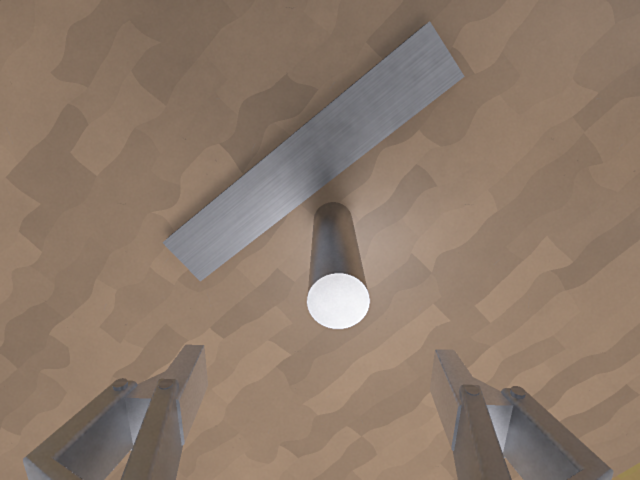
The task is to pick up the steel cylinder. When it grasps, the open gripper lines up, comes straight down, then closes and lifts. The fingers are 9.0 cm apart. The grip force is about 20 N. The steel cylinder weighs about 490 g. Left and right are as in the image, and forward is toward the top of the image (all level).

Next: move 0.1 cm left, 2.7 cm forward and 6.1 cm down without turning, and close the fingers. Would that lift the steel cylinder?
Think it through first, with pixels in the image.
Open fingertips: (231, 247) and (406, 250)
Their height above the table: 7.2 cm
Way in: clear.
The fingers overlap it by 4.2 cm from their tips.
Width at the pads: 3.0 cm
Once gripped, the pads press on it head-on.
Weight: about 490 g
Center of mass: (335, 251), 0.7 cm horizontally from the middle of where it's gripped
The pads can hold that.
Answer: Yes
